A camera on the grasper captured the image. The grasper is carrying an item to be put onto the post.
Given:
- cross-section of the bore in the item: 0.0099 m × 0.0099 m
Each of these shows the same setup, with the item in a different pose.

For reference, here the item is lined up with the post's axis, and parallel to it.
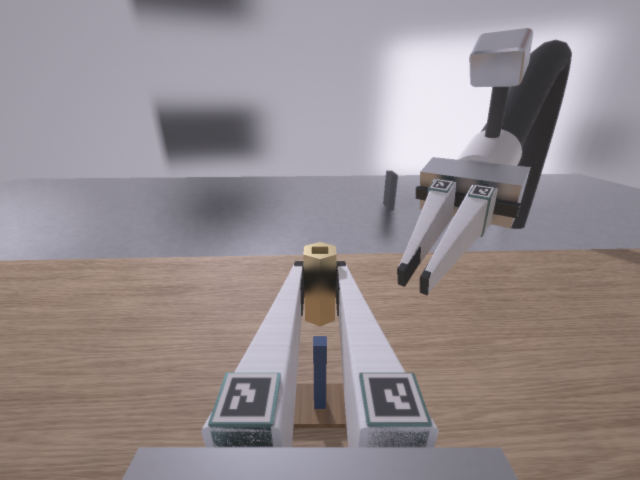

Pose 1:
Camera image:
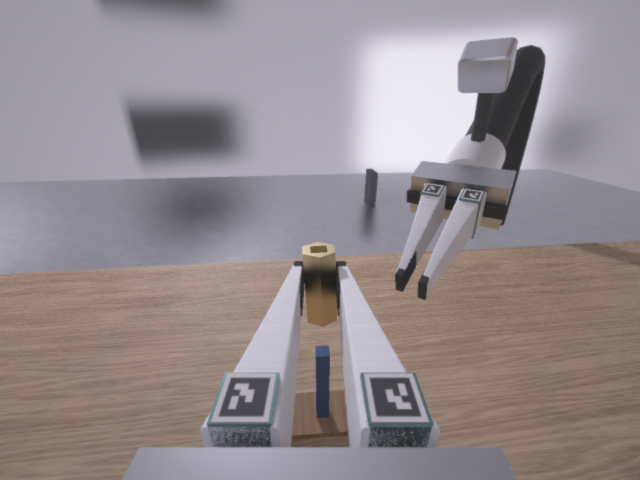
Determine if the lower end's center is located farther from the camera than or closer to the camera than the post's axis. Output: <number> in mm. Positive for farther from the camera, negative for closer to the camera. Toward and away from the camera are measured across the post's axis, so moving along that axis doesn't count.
2.7

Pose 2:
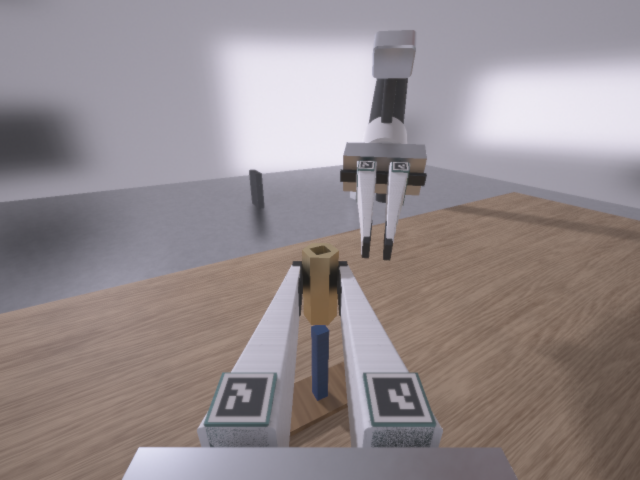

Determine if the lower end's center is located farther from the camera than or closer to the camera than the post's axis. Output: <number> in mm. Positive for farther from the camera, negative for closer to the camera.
-0.1

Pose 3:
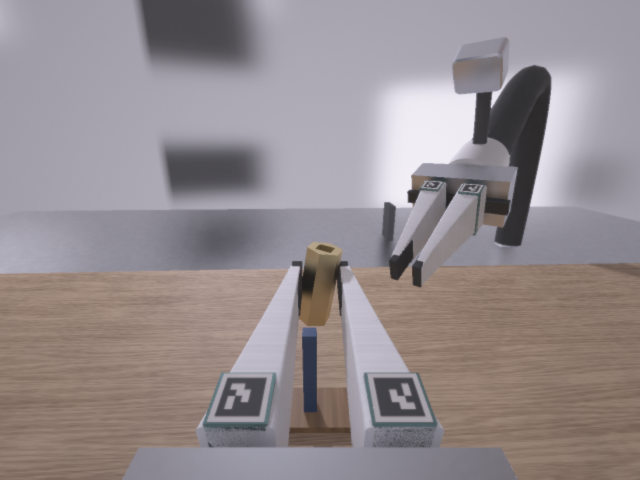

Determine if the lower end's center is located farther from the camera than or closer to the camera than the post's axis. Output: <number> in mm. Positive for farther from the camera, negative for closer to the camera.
0.0

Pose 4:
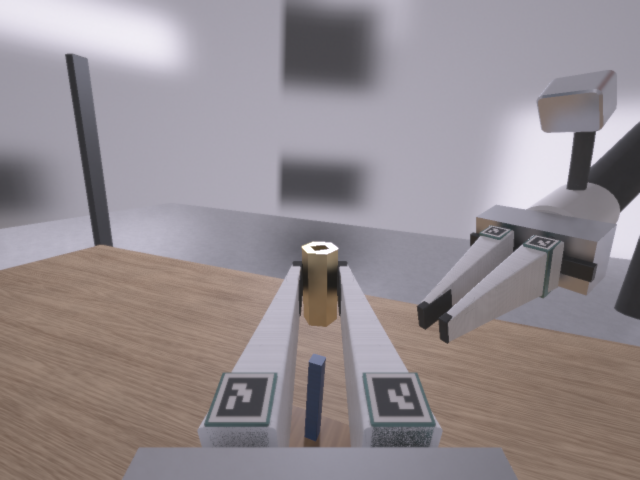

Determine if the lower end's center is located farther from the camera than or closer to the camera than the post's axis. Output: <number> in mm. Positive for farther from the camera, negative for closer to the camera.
0.0

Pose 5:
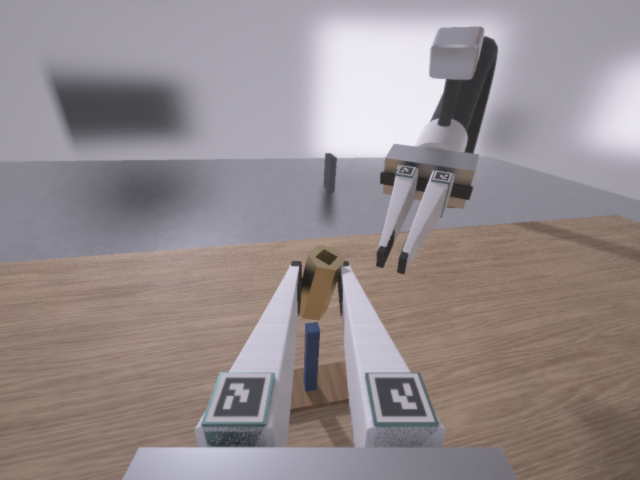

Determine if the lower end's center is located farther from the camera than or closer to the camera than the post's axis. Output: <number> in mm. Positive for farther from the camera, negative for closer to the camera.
0.1

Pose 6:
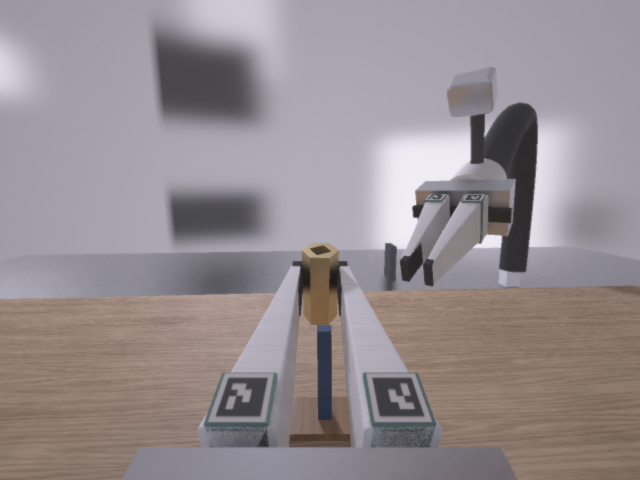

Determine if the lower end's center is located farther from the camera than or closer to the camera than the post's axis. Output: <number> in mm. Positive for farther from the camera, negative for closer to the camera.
2.2

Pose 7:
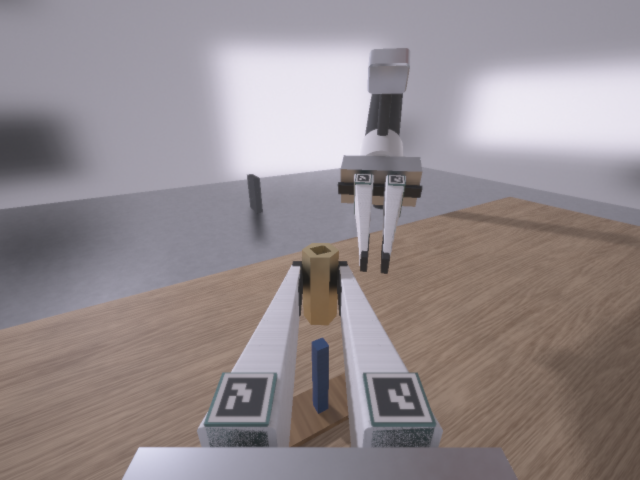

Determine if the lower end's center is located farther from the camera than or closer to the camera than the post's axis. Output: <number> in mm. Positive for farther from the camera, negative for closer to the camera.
0.0
